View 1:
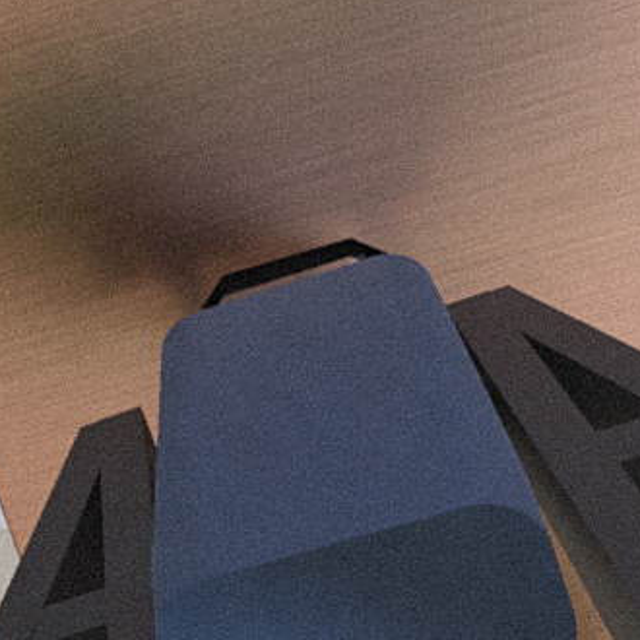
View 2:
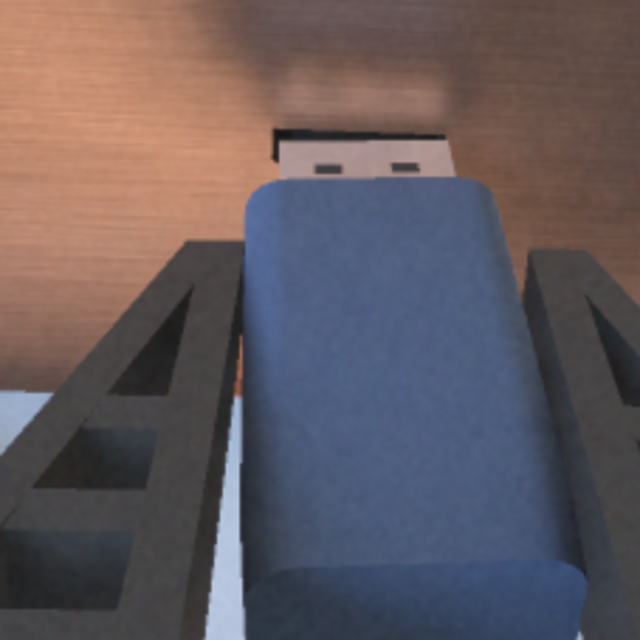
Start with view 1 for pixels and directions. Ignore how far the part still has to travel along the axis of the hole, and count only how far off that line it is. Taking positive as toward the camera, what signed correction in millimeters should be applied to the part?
+1 mm
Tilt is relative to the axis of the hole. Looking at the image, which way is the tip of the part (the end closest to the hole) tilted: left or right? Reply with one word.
right
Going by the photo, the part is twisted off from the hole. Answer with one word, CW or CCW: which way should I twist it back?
CW
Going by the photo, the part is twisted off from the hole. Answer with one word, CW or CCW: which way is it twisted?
CCW
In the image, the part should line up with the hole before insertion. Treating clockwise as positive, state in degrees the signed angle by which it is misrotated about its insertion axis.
-2°
